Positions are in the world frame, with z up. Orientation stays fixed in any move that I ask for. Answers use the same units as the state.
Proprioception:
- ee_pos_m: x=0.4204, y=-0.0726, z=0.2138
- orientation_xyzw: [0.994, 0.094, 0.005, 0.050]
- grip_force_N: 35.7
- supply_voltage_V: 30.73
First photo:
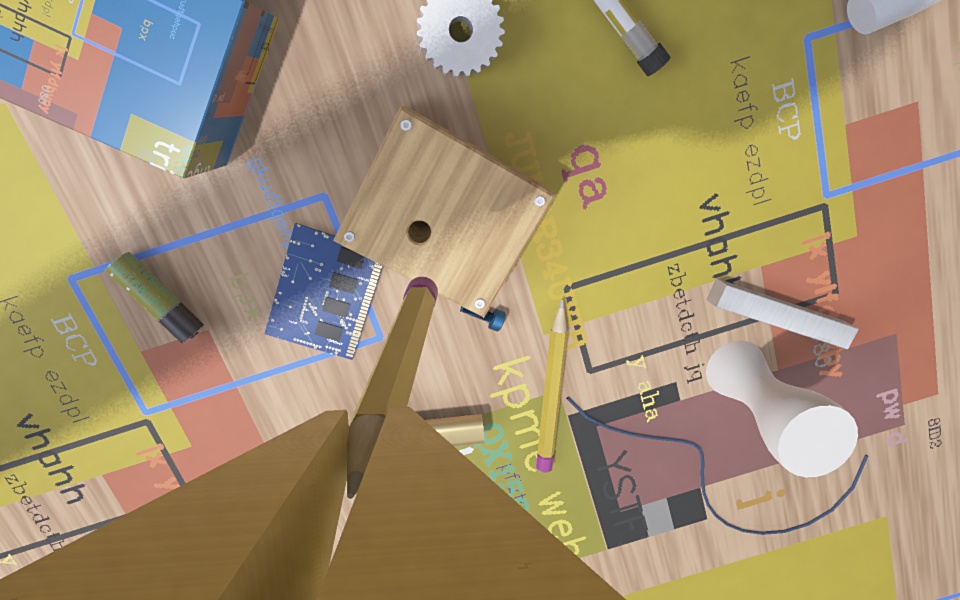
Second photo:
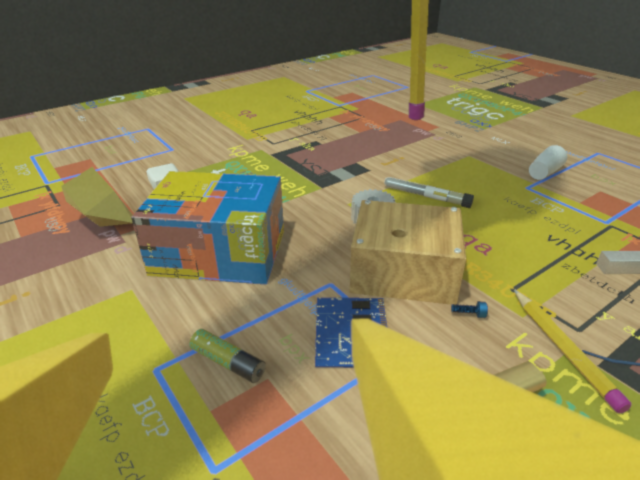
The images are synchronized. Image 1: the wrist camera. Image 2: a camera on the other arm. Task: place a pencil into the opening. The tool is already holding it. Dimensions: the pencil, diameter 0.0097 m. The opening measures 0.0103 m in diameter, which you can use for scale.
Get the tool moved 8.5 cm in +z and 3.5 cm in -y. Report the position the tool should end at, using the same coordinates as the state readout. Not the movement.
x=0.4204, y=-0.1076, z=0.2988
